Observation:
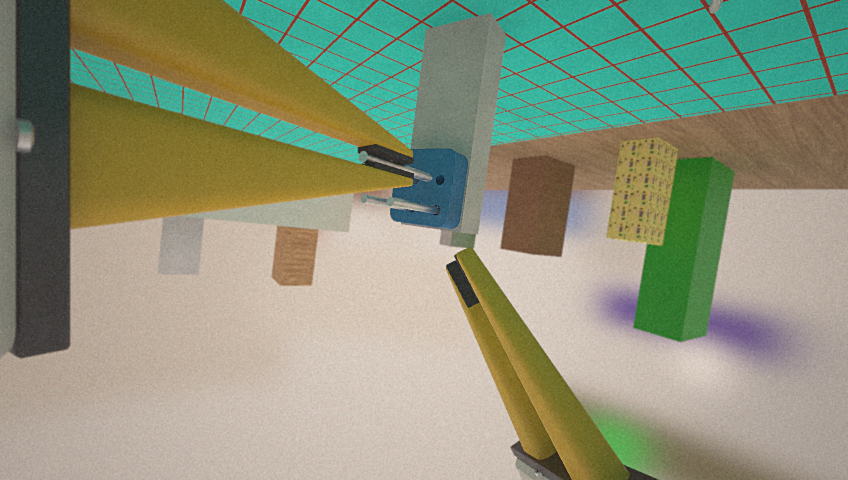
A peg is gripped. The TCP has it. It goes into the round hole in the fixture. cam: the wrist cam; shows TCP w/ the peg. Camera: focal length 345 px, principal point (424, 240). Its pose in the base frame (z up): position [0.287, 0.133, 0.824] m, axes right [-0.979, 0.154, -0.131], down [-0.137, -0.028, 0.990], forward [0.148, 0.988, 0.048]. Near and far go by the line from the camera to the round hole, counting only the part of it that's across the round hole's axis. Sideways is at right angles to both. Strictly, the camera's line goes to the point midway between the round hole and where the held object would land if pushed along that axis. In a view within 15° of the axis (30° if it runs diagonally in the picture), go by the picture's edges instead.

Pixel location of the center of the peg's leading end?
(429, 178)
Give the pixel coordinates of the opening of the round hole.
(440, 179)
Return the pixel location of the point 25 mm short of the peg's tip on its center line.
(402, 169)
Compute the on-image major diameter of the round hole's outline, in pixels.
10 px
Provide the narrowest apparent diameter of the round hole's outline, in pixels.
8 px
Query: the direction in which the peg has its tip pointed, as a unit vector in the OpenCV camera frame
[0.51, 0.01, 0.86]
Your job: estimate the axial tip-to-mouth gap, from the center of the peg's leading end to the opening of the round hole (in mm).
14.7 mm
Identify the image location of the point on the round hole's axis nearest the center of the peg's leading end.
(425, 174)
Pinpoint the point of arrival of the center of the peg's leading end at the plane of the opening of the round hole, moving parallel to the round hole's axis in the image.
(444, 183)
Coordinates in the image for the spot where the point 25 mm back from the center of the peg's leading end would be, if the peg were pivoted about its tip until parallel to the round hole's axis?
(400, 168)
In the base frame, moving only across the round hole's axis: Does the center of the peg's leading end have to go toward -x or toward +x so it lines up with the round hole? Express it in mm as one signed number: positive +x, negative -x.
2.7
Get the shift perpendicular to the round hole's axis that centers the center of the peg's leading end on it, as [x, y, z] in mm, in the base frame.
[2.7, 1.3, -1.6]
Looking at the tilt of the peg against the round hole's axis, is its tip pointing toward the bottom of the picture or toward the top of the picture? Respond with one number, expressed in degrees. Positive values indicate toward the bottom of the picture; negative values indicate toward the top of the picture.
0
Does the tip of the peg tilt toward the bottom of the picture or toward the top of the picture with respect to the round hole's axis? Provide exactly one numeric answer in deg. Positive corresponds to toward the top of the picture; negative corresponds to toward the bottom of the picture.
0
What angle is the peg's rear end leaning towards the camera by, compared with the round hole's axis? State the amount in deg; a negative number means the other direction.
4
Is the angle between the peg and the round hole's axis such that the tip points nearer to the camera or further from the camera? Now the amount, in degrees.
Further, 4 deg
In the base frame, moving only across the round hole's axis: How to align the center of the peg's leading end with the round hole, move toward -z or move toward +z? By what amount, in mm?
-z, 1.6 mm
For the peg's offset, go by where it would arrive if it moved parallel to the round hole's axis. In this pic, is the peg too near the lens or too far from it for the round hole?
Too near
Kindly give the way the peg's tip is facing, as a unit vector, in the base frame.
[-0.38, 0.93, -0.02]
